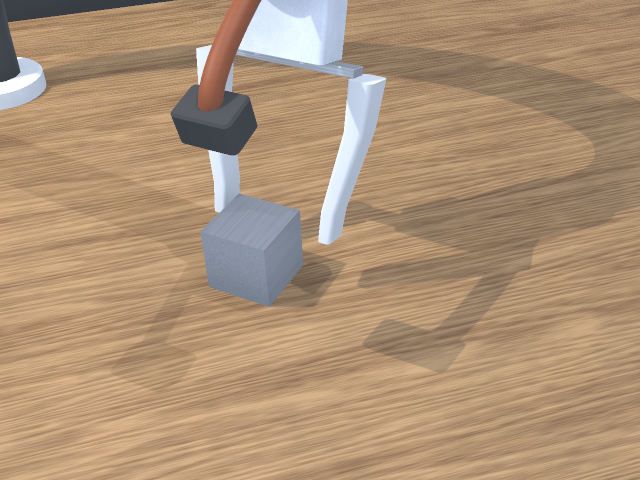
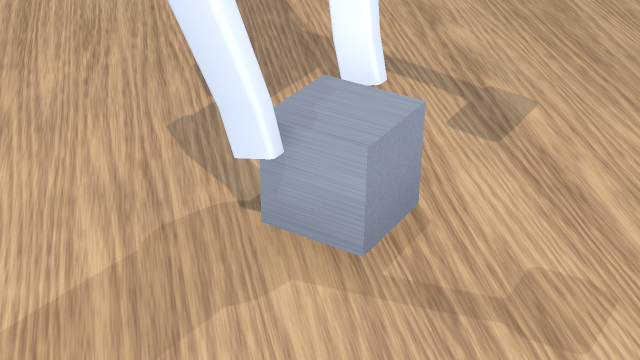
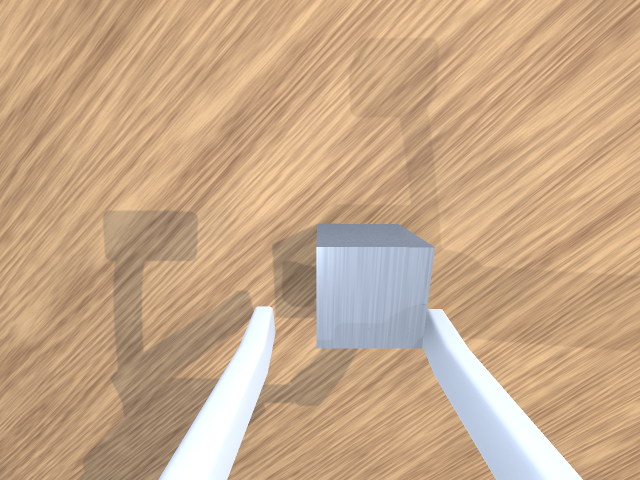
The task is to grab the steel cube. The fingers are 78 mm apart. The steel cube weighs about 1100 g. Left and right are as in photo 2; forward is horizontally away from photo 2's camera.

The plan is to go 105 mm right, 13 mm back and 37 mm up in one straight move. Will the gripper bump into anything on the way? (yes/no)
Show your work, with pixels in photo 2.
Path of the gripper's tip: (315, 115) to (568, 52)
Height above the table: 39 mm to 76 mm
After 10 mm, a finger hits the steel cube at (266, 118).
Answer: yes
